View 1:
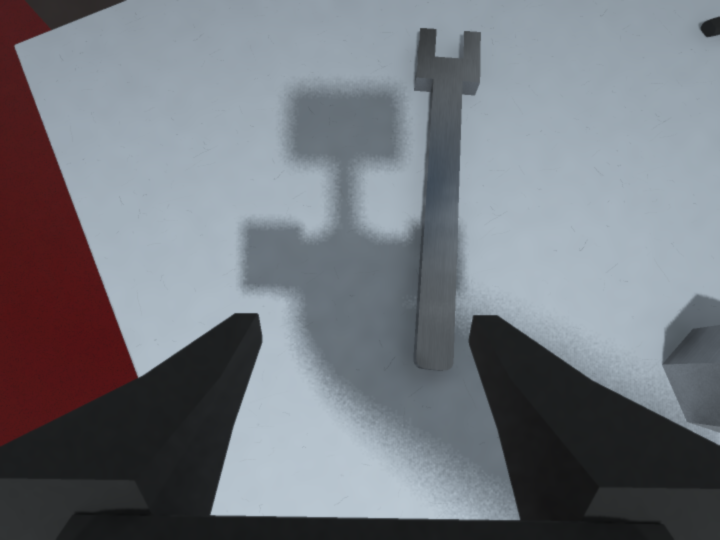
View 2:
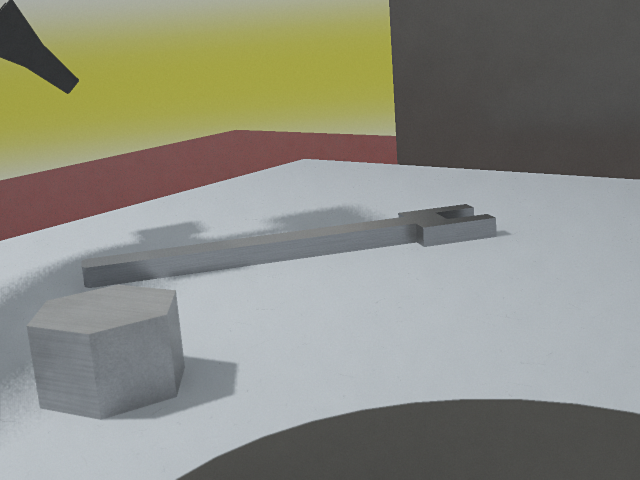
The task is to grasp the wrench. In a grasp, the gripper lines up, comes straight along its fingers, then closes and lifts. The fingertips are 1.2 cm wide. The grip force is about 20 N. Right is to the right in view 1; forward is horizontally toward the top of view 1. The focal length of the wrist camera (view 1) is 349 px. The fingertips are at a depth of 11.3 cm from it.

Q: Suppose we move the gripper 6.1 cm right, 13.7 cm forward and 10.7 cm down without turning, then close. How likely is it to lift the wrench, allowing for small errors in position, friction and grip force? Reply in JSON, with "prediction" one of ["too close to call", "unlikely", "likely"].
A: {"prediction": "too close to call"}

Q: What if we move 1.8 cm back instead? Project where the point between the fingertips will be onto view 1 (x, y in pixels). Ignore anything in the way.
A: (365, 384)

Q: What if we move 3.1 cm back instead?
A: (365, 429)

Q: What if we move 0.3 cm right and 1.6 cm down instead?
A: (372, 332)

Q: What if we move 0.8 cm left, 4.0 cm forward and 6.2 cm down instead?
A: (349, 267)
